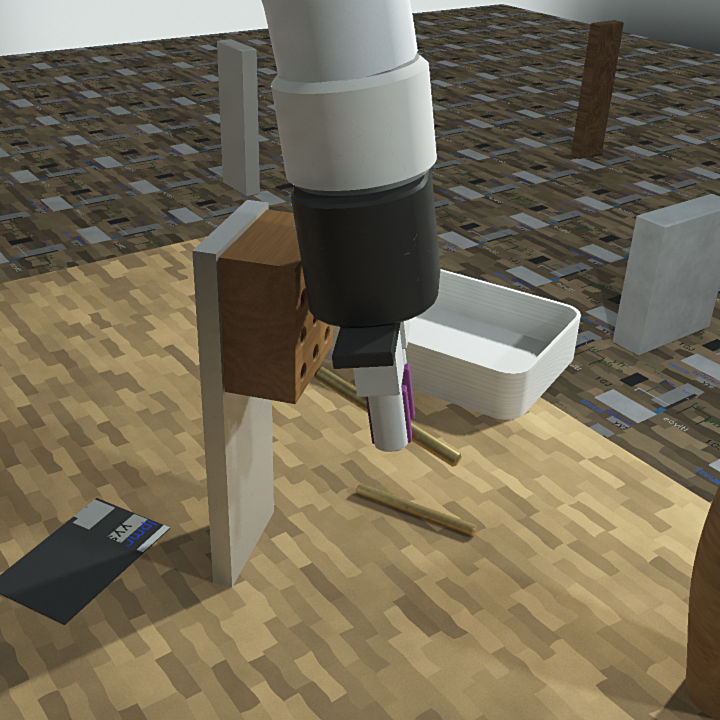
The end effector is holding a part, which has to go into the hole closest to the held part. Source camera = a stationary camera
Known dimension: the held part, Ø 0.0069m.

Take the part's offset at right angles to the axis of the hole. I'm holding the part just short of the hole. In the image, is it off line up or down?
up
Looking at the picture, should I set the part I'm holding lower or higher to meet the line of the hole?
lower
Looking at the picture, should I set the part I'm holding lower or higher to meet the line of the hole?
lower
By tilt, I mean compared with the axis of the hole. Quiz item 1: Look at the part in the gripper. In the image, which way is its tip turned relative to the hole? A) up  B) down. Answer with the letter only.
A
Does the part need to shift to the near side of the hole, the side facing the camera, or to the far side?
far
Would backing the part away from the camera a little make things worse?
No
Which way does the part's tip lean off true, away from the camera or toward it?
Away
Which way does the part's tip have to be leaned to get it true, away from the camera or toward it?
Toward
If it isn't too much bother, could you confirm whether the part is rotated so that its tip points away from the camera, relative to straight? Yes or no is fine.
Yes
